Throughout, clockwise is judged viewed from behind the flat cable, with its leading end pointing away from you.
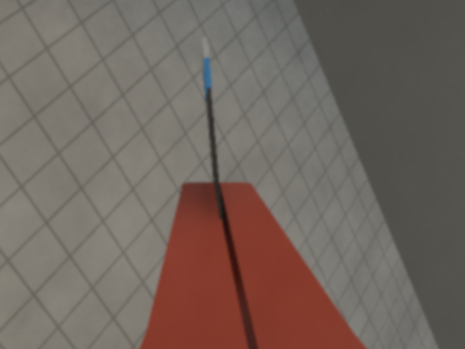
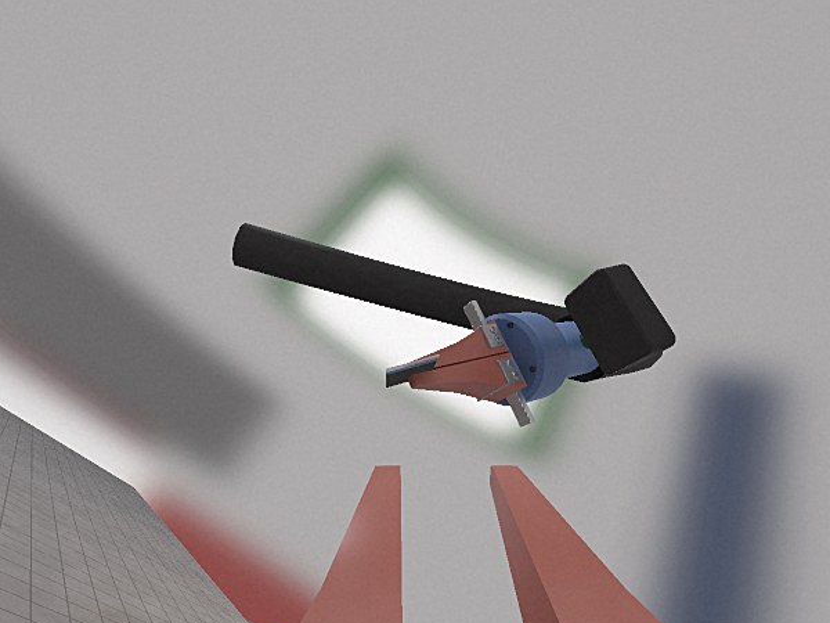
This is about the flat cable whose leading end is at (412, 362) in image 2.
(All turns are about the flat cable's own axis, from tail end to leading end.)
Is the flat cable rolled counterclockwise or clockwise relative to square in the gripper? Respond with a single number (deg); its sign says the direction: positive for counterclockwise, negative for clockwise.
5
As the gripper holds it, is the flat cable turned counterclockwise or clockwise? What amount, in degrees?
5° counterclockwise
